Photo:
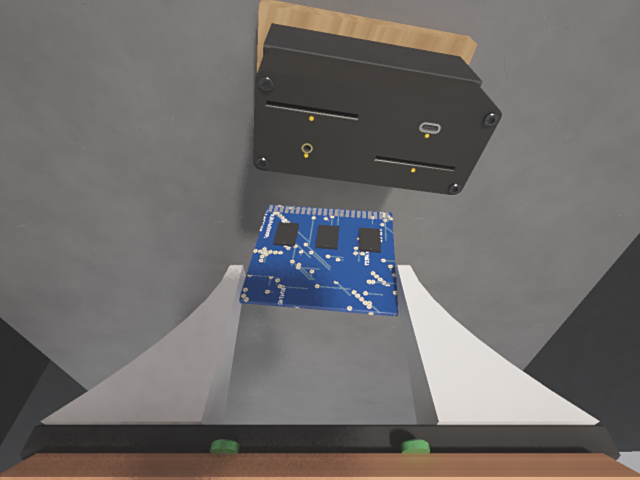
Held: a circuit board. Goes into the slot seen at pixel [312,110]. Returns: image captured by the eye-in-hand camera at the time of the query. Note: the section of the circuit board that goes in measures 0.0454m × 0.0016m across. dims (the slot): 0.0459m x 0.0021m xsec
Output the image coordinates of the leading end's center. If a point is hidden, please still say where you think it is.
(329, 209)

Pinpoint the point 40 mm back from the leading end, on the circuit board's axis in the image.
(318, 301)

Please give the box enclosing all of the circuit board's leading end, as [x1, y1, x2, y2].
[269, 204, 391, 215]

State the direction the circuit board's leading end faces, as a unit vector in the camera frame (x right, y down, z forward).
[0.10, -0.72, 0.69]

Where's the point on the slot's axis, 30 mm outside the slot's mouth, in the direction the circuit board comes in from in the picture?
(311, 140)

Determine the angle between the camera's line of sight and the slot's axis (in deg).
24°

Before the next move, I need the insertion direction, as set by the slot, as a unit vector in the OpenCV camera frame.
[0.00, -0.70, 0.71]

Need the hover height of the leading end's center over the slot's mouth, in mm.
69.8 mm

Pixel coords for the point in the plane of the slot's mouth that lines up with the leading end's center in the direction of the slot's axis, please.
(326, 122)

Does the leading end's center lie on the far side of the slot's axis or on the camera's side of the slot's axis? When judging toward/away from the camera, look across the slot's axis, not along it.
Far side

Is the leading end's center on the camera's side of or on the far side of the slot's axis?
Far side

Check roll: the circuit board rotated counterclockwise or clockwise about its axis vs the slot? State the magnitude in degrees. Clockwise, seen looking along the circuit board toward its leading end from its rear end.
Counterclockwise, 9°

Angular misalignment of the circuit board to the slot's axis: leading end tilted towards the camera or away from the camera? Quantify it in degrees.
Towards, 2°

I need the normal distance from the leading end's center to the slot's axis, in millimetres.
9.6 mm
